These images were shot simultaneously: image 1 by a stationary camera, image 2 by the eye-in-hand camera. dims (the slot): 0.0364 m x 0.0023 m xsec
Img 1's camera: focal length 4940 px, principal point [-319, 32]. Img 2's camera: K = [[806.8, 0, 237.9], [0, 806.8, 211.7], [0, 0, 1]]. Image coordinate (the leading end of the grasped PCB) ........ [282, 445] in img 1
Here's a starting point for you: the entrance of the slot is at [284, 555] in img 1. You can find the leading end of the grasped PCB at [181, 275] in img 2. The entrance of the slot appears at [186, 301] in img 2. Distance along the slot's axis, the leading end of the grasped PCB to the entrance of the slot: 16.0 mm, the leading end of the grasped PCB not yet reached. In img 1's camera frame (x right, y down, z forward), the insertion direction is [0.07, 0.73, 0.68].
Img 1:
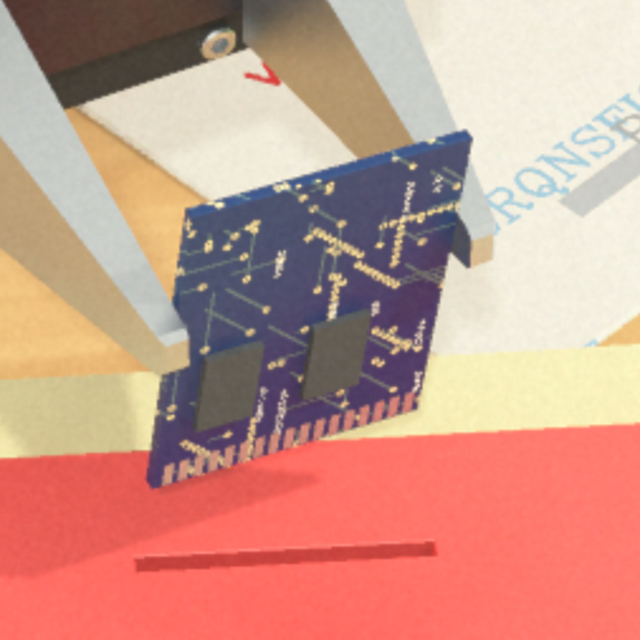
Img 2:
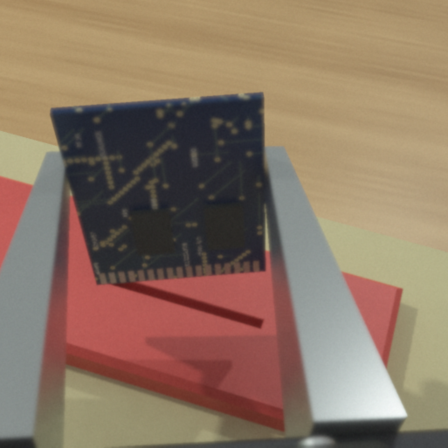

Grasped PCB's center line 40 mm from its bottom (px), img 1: [322, 219]
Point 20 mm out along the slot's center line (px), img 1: [286, 444]
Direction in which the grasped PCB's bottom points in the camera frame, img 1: [-0.03, 0.70, 0.71]
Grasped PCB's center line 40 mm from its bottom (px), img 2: [162, 137]
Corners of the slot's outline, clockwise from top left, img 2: [114, 276], [263, 319], [260, 328], [110, 284]
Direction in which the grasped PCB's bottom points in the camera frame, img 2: [0.03, 0.66, 0.75]
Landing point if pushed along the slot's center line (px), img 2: [181, 314]
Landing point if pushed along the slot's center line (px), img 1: [281, 534]
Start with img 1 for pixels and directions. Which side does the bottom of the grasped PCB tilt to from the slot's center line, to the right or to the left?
Left
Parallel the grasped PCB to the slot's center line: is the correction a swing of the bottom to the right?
Yes
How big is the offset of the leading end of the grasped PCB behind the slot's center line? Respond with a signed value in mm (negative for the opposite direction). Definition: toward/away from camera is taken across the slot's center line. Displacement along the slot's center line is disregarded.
+3.4
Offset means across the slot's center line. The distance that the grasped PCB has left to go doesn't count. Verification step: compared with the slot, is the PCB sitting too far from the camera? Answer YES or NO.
YES
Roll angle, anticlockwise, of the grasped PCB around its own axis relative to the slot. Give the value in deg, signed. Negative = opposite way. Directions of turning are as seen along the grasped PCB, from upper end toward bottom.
+21.3
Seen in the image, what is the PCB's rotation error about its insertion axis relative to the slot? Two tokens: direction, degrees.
anticlockwise 21.3
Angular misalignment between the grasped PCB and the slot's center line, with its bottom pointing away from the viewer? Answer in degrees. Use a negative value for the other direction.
+1.8
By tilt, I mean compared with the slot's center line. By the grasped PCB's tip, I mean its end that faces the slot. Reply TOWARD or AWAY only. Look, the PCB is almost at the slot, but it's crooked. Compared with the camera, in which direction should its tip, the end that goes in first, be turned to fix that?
TOWARD
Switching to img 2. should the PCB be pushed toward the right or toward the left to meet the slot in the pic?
toward the right
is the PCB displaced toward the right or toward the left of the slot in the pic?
toward the left
